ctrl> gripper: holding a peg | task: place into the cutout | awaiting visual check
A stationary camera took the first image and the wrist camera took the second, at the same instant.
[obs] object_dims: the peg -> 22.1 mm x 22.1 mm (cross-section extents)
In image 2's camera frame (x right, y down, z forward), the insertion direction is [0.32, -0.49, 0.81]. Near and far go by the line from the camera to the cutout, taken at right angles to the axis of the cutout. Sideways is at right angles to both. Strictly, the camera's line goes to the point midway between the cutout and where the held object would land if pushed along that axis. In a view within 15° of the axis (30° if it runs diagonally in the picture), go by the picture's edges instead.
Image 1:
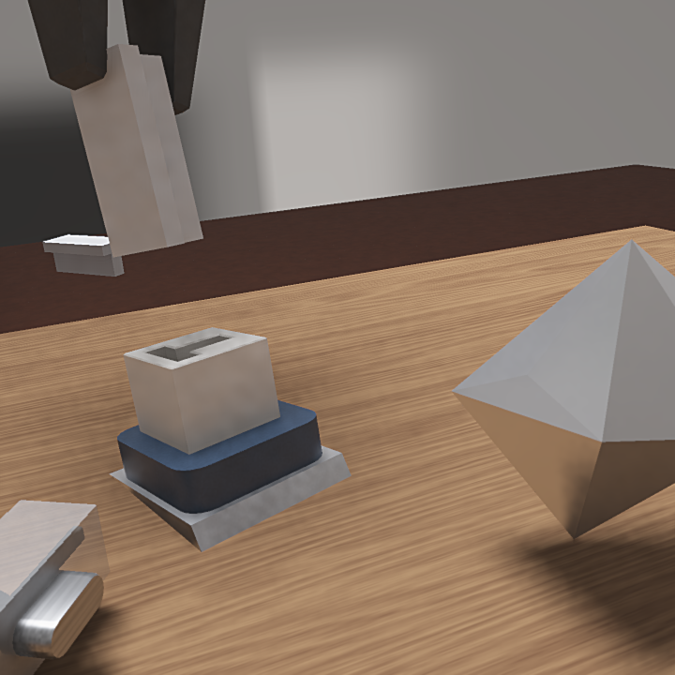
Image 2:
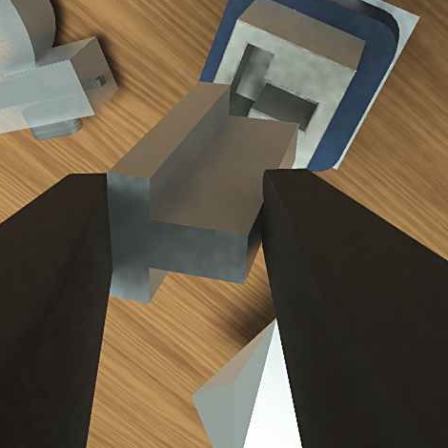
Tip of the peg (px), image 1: (167, 246)
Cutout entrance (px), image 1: (194, 345)
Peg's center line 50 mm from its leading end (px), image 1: (124, 68)
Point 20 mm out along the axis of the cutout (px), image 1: (181, 279)
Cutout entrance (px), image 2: (271, 100)
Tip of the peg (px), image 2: (246, 135)
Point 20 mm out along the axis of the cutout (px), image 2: (253, 131)
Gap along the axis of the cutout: 30.0 mm
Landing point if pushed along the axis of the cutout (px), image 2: (274, 88)
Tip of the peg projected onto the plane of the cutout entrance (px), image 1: (187, 344)
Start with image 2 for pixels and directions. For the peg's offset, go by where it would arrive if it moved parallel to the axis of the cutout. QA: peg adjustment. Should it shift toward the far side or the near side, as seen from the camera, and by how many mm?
Far side, 3.3 mm
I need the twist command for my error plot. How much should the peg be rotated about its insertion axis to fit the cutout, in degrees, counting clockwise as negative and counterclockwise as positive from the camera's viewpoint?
-19°
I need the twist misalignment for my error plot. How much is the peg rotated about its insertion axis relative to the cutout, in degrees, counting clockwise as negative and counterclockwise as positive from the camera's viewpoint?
19°
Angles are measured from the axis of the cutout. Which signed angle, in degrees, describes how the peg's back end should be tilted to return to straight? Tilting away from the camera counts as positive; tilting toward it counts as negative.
+5°
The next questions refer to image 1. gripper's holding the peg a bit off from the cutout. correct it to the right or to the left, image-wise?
to the right
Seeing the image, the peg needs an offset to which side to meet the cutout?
The right
